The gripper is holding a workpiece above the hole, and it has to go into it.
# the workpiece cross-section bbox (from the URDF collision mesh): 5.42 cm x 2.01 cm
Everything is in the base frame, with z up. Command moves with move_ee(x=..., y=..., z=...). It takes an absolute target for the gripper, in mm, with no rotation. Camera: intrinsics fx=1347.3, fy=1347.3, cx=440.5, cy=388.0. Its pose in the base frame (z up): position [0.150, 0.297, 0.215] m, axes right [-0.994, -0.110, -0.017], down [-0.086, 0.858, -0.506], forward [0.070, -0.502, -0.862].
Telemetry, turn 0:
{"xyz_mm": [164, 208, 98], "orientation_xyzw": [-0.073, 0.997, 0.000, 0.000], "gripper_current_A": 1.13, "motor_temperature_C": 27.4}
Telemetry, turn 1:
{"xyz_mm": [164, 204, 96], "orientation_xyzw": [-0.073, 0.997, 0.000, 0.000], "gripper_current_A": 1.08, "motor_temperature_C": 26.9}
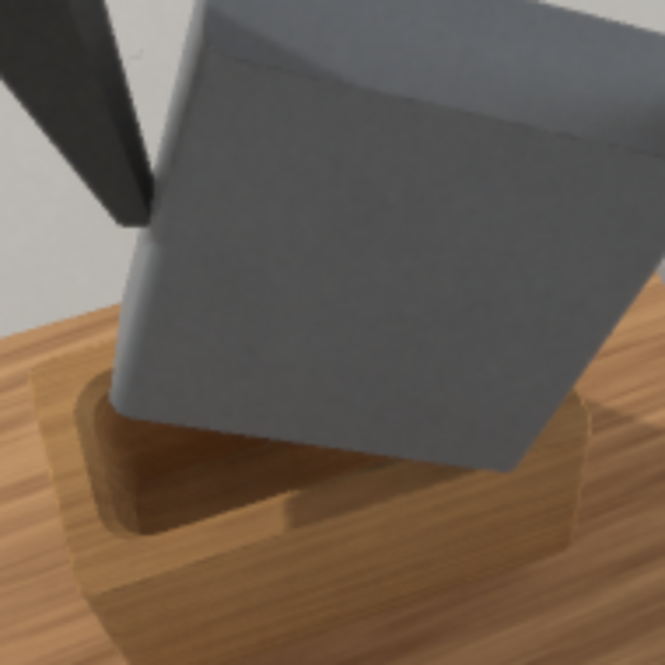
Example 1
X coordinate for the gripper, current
164 mm
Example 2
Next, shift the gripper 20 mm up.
move_ee(x=164, y=204, z=116)
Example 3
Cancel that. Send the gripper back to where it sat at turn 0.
move_ee(x=164, y=208, z=98)
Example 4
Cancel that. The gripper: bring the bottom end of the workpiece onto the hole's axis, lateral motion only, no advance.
move_ee(x=168, y=201, z=96)
